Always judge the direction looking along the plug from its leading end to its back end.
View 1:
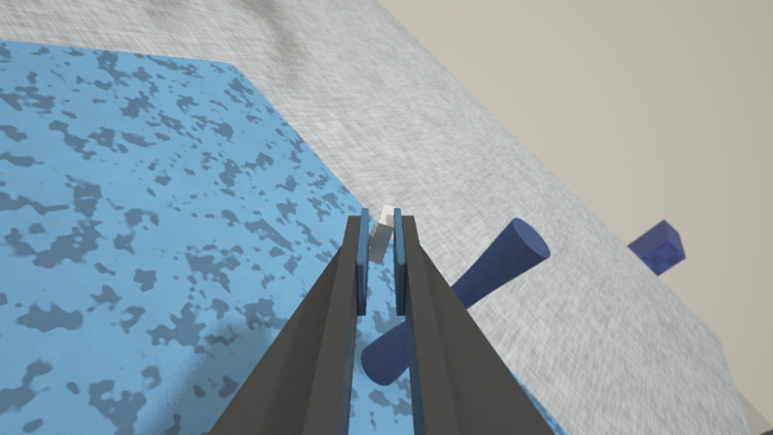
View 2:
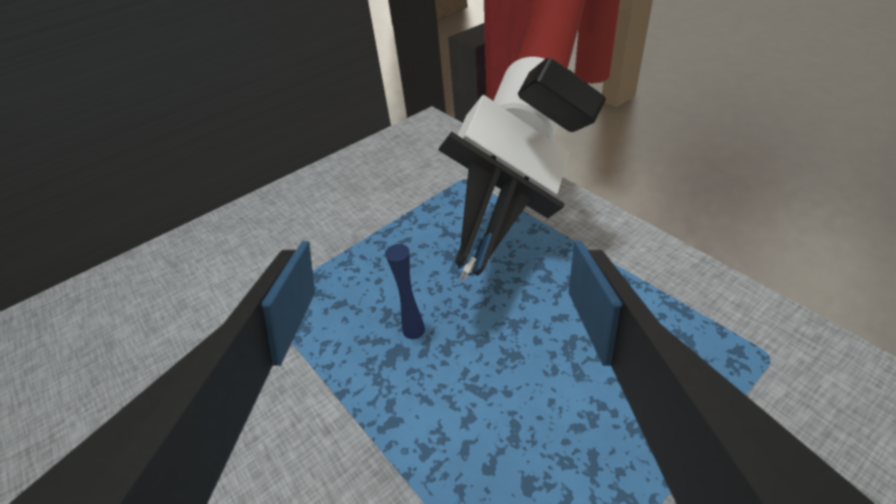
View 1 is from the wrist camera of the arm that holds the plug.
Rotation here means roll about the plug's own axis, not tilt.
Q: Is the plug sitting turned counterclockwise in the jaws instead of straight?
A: Yes
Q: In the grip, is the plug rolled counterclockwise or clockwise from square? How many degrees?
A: Counterclockwise, 16°
